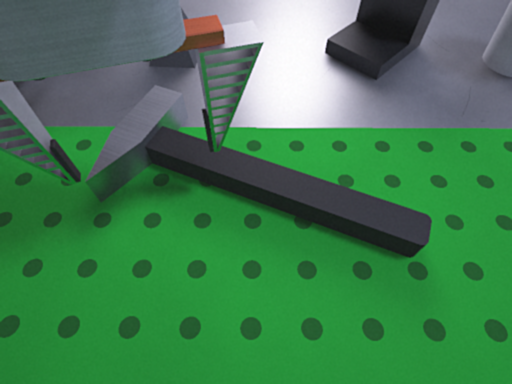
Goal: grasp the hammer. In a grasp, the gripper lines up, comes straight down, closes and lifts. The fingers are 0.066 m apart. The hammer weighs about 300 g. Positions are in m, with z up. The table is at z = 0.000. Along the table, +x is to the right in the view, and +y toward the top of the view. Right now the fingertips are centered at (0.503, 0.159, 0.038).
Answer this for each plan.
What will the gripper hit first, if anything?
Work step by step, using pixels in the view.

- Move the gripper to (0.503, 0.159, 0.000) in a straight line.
Path of the gripper's tip: (147, 163) to (165, 202)
Height above the table: 0.038 m to 0.000 m
After 0.022 m, a finger hits the hammer at (213, 171).
Answer: The hammer
